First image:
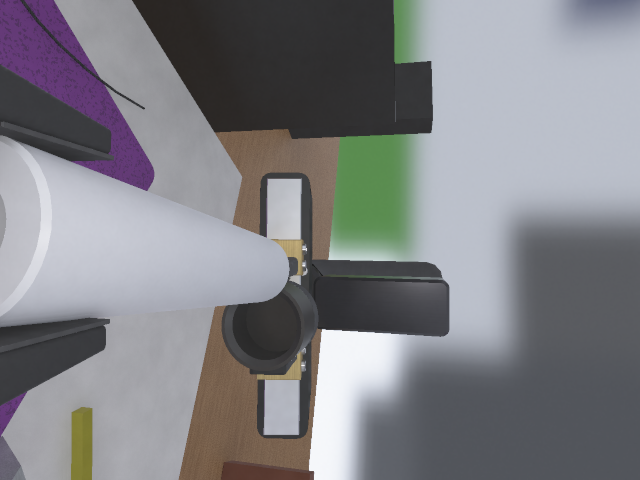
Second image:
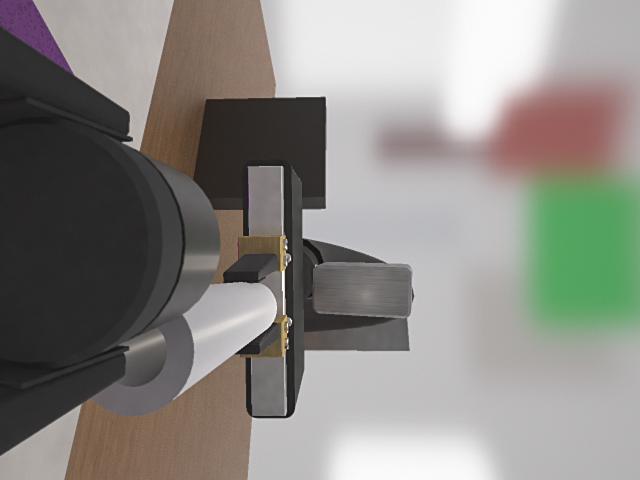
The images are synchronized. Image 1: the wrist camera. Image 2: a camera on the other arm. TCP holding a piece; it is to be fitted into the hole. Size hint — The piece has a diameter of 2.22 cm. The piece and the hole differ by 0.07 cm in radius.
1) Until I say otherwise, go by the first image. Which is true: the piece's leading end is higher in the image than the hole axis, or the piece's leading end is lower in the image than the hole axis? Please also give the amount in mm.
higher, 19.3 mm
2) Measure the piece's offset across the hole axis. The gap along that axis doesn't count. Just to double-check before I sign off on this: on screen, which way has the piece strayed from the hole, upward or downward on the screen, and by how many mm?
Upward, 19.3 mm
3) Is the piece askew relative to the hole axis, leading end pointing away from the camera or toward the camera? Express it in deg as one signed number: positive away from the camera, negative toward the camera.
1.4
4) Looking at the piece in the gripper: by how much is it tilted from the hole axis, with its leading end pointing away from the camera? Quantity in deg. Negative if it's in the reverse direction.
1.4
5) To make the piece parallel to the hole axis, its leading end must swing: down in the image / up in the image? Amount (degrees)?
up, 3.9°
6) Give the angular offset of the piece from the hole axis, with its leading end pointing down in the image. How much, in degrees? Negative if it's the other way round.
3.9
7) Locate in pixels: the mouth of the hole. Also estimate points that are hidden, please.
[262, 326]
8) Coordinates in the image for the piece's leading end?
[257, 269]
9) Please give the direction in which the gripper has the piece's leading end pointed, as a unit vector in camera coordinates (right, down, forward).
[0.19, 0.12, 0.97]
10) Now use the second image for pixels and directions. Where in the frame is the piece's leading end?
[134, 352]
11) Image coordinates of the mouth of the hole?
[136, 243]
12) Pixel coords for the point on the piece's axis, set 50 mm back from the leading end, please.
[218, 320]
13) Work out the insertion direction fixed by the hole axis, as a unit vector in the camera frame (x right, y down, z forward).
[-0.05, -0.01, -1.00]
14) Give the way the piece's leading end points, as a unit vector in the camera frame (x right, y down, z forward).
[-0.05, -0.09, -1.00]
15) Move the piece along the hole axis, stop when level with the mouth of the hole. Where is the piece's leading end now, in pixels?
[128, 355]
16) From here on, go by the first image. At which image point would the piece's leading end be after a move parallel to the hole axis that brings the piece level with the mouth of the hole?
[259, 269]
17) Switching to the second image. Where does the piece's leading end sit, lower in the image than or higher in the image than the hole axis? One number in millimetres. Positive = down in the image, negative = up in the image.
18.7
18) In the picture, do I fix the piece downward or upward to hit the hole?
Fix it upward in the picture.
